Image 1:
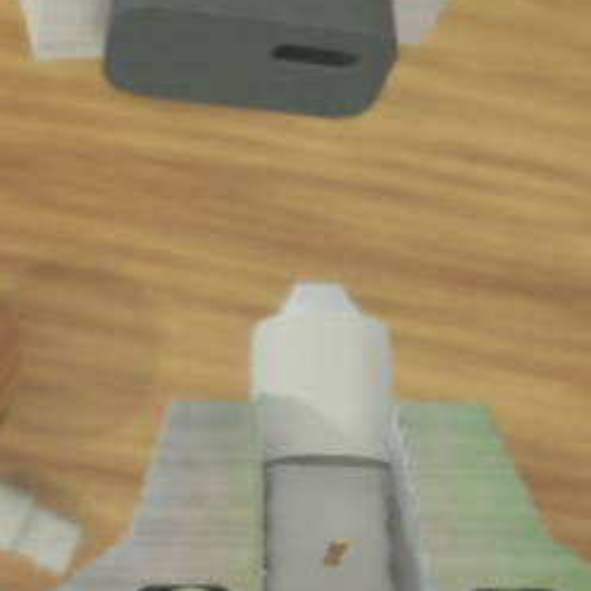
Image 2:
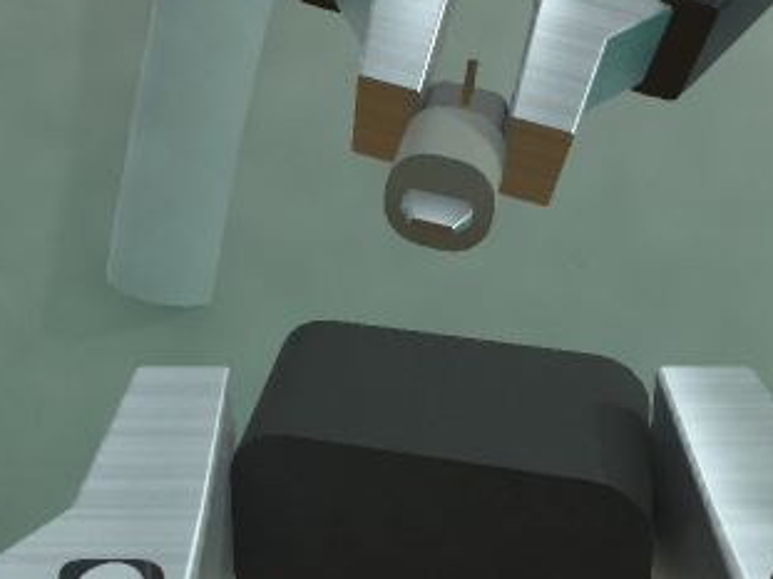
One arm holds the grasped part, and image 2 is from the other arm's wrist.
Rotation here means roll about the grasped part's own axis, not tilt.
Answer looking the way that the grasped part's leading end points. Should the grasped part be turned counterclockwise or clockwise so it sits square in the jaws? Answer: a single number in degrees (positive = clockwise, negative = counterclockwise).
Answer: -3.0
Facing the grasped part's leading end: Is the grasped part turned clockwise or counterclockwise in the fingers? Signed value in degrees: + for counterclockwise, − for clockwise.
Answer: 3.0
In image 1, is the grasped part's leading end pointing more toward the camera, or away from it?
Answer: away
